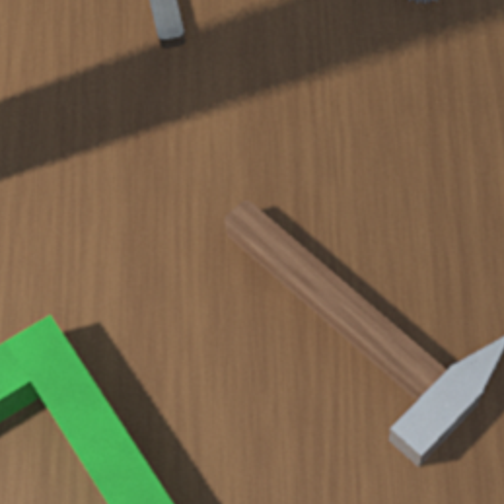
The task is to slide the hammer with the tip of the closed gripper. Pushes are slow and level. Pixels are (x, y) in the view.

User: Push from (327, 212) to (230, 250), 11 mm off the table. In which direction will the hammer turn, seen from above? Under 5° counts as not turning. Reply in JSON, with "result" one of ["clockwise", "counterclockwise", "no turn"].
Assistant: {"result": "counterclockwise"}

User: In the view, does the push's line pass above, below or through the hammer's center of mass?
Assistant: Above it

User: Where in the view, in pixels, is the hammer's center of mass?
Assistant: (434, 392)

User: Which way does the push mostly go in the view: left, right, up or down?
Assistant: left
